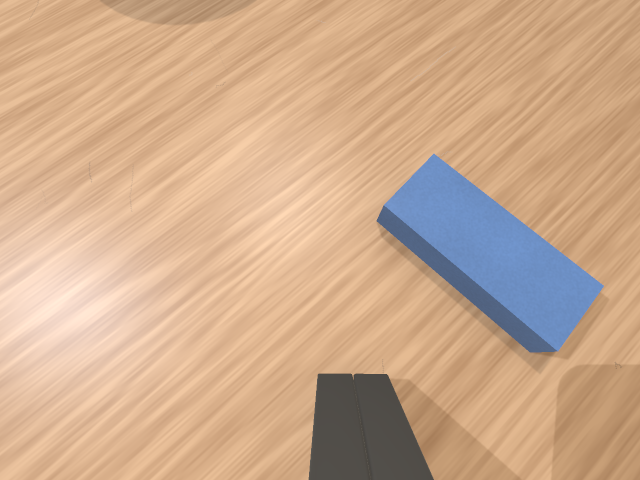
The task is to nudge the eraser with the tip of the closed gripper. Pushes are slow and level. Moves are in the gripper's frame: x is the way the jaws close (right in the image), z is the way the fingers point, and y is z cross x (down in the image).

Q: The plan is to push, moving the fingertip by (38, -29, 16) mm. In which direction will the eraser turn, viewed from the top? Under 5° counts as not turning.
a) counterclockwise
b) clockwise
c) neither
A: a

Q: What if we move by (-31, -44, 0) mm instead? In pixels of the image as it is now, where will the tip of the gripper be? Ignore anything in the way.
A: (215, 224)
